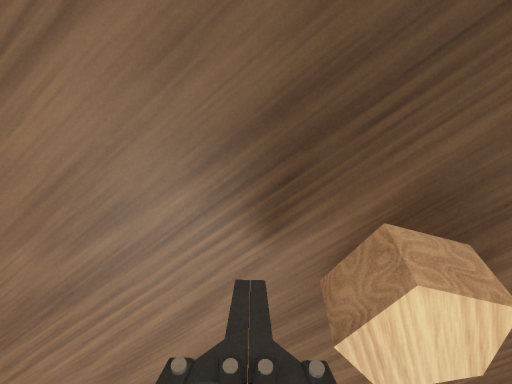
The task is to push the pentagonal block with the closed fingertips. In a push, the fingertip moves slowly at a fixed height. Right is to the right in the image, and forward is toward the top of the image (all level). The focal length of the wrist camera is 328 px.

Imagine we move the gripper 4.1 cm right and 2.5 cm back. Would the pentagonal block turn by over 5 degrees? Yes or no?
Yes
